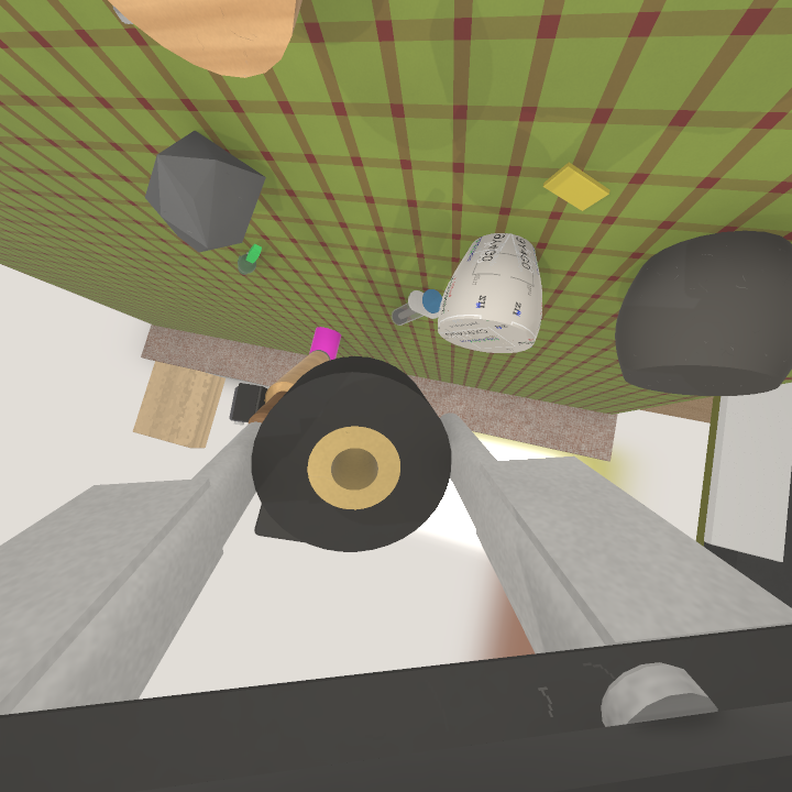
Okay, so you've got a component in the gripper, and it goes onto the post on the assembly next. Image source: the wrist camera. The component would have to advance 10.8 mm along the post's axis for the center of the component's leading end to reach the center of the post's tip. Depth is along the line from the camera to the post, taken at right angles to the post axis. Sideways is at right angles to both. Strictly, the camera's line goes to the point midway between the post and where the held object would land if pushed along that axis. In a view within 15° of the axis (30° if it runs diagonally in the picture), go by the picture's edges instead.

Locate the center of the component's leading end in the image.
(356, 430)
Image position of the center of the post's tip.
(261, 427)
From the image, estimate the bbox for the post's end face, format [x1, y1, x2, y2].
[250, 417, 272, 437]
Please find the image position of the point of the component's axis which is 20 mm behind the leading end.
(354, 467)
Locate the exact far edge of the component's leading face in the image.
(325, 491)
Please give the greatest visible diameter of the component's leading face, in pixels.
152 px
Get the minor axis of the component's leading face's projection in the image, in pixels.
140 px
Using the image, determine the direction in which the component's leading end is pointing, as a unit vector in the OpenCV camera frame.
[-0.10, -0.27, 0.96]
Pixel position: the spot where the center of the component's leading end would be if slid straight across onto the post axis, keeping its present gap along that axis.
(248, 442)
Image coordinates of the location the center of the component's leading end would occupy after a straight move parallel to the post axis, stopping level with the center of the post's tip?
(357, 417)
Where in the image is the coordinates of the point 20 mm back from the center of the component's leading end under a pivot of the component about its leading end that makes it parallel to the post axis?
(354, 467)
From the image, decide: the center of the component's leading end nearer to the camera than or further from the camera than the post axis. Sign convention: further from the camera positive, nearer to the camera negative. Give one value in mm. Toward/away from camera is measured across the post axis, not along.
-14.8
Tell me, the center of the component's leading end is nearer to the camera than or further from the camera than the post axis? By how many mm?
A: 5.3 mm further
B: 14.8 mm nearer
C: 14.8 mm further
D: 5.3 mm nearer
B
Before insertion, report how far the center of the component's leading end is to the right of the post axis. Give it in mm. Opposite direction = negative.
23.5
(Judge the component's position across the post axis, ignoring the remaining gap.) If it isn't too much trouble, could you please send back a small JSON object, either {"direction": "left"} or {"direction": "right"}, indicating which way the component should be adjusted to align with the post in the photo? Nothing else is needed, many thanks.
{"direction": "left"}
